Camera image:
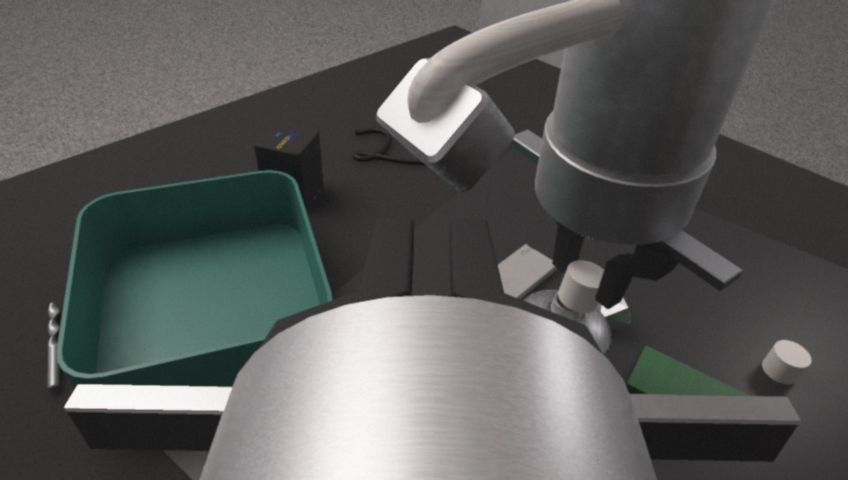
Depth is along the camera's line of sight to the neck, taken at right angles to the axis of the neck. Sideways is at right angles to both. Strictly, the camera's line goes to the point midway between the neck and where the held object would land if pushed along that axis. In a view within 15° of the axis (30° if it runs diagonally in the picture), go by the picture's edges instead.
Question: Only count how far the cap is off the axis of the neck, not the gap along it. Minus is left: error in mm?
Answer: 4.0 mm
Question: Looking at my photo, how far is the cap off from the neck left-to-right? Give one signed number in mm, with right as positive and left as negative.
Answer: +4.0 mm
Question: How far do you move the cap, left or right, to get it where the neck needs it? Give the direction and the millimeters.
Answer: 4.0 mm left
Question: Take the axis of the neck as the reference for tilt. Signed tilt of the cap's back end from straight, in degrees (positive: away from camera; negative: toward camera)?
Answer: +6°
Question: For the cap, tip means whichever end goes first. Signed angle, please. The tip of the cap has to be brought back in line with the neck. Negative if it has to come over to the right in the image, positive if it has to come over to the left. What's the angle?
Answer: -3°
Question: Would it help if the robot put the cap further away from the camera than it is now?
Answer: Yes
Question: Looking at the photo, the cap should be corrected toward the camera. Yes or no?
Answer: No
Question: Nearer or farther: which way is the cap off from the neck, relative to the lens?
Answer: Nearer
